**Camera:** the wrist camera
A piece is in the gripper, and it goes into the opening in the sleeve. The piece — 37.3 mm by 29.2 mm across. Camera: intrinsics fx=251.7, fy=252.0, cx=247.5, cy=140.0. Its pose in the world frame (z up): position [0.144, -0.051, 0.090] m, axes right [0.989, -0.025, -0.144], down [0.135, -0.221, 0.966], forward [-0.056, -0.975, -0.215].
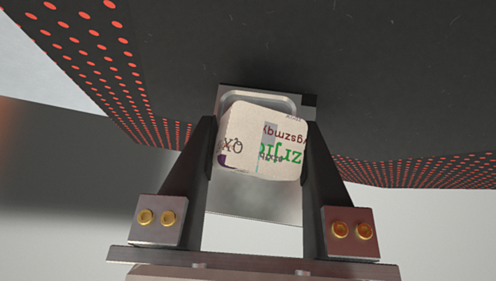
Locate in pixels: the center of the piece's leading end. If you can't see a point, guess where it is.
(249, 147)
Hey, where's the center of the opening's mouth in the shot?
(255, 123)
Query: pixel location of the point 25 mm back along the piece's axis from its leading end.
(266, 141)
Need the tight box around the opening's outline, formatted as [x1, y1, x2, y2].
[214, 91, 294, 157]
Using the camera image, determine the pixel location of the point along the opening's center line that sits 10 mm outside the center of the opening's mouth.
(255, 118)
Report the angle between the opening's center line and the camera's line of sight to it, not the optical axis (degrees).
17°
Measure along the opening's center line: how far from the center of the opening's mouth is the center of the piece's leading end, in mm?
17.6 mm
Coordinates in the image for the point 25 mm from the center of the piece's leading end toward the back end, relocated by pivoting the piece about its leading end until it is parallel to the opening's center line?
(248, 136)
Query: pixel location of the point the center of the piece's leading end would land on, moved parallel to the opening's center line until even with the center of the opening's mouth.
(249, 153)
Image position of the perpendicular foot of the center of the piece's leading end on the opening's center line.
(255, 114)
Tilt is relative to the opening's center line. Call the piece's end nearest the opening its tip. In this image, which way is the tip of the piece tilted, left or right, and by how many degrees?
Left, 19 degrees
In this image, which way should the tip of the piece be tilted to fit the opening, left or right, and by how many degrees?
Right, 19 degrees
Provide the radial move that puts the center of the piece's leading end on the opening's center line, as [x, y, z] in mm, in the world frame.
[0.5, 0.0, -18.9]
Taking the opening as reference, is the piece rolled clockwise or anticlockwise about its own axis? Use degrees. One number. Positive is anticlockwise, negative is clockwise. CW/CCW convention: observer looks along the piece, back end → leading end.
-3
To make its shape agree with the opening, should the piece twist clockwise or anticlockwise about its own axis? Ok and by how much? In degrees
Anticlockwise, 3°
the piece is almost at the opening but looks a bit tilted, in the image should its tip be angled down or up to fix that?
its tip should be angled down.
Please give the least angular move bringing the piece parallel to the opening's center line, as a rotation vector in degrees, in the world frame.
[-1, 0, 19]
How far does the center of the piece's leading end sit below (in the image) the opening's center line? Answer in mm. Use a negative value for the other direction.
18.7
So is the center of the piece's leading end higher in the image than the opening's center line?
No
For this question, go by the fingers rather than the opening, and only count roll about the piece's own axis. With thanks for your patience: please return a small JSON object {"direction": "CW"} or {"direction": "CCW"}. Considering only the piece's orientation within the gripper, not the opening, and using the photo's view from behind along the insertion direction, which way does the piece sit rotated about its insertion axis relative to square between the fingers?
{"direction": "CW"}
